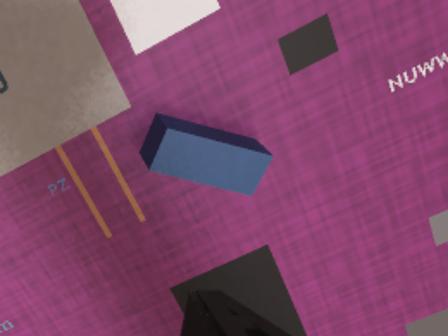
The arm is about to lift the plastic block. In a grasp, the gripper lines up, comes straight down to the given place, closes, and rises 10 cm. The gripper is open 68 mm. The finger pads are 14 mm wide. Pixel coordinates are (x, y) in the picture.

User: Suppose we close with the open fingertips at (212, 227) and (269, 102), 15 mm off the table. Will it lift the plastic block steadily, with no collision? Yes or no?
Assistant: Yes
